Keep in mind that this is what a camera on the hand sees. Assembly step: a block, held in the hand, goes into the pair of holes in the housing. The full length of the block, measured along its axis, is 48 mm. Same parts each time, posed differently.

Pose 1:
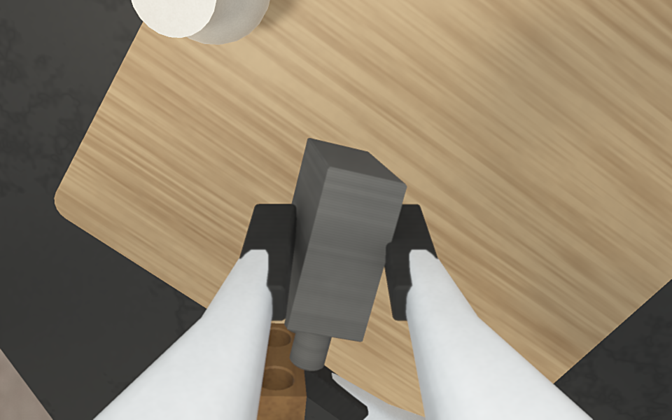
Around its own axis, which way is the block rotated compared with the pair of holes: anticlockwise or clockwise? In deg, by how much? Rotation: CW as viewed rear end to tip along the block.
1.7° anticlockwise
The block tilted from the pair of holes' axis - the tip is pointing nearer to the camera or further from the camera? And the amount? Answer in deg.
6.0° nearer
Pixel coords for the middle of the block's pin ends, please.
[302, 344]
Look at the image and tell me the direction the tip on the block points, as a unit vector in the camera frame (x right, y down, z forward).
[-0.25, 0.94, 0.22]

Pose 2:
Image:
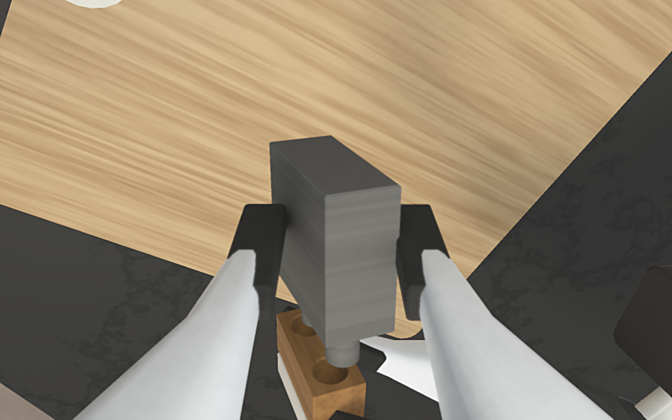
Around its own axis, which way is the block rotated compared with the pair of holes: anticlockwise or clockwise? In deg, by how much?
1.0° anticlockwise
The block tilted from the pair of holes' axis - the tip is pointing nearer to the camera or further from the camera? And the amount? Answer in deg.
8.2° nearer
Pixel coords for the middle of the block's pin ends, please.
[329, 338]
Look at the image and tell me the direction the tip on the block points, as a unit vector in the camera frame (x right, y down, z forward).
[0.00, 0.92, 0.40]

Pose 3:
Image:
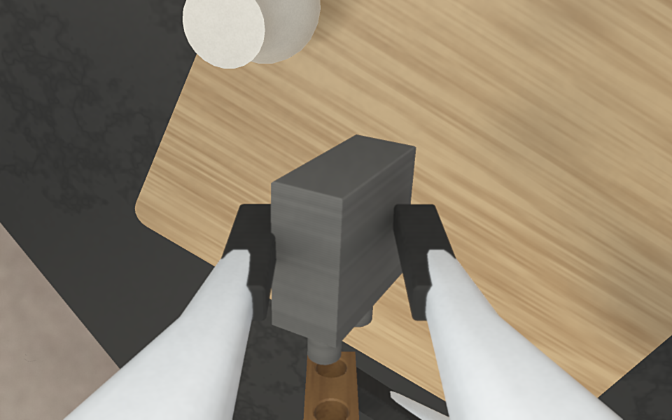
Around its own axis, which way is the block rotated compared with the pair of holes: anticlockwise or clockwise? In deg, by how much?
28.7° clockwise
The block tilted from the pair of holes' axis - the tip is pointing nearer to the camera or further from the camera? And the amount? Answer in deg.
1.5° further
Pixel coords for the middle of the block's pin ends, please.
[341, 336]
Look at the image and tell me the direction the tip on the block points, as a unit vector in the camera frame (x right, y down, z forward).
[-0.04, 0.91, 0.42]

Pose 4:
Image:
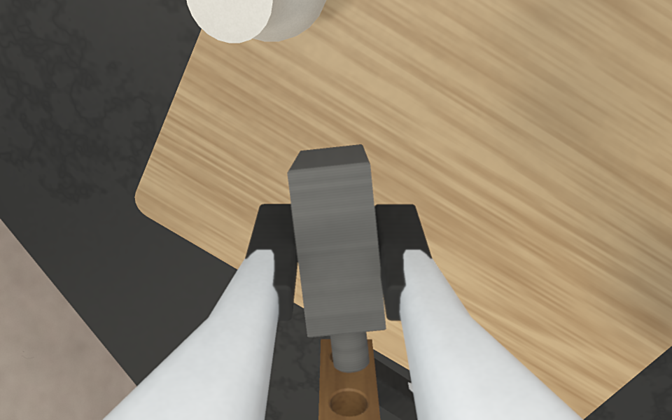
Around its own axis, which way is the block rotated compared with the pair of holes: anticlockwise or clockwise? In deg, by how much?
0.0°
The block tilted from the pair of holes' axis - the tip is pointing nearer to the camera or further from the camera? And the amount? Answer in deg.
11.7° nearer
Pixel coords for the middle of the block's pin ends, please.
[351, 349]
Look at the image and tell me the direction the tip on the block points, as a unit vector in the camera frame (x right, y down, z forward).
[0.11, 0.97, 0.20]

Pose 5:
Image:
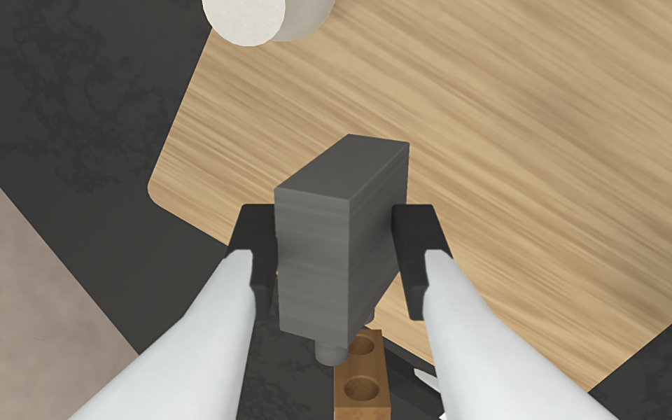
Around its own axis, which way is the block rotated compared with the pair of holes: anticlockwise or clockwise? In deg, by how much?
24.2° clockwise
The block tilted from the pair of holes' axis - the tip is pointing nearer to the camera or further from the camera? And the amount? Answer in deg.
0.0°
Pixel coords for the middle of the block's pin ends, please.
[346, 336]
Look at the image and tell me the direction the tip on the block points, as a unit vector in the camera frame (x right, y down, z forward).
[0.00, 0.90, 0.43]

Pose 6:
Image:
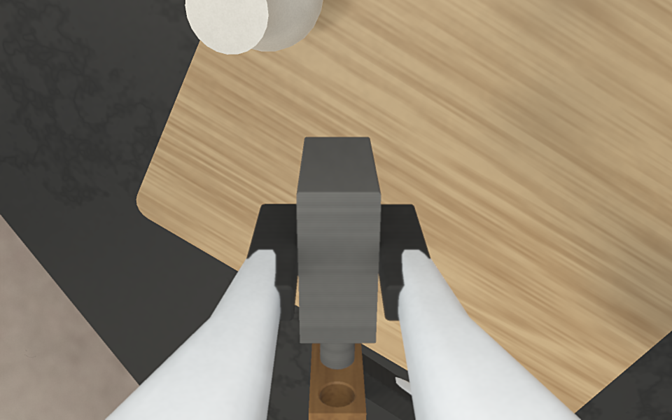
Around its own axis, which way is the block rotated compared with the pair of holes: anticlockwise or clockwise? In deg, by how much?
0.0°
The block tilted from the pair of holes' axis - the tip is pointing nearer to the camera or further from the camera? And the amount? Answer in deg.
0.0°
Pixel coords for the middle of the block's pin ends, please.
[337, 338]
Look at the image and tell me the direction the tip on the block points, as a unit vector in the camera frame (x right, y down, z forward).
[0.00, 0.92, 0.40]
